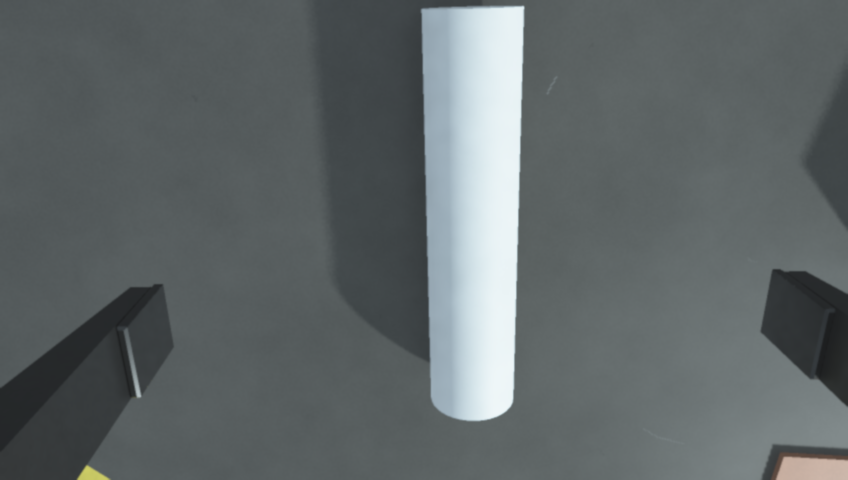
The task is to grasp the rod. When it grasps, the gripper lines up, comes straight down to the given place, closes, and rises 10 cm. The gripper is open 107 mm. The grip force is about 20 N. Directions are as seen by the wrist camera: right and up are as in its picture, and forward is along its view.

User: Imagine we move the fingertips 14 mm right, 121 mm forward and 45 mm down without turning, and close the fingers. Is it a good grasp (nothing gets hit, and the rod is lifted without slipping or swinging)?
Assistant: Yes

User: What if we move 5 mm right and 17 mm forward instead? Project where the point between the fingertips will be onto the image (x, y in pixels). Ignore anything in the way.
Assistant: (488, 299)

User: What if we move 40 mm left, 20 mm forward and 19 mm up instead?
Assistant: (272, 205)

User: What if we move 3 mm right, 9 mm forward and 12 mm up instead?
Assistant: (483, 240)

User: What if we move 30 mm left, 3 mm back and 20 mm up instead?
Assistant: (301, 198)

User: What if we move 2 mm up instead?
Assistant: (469, 294)

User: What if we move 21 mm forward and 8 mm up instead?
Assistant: (462, 258)
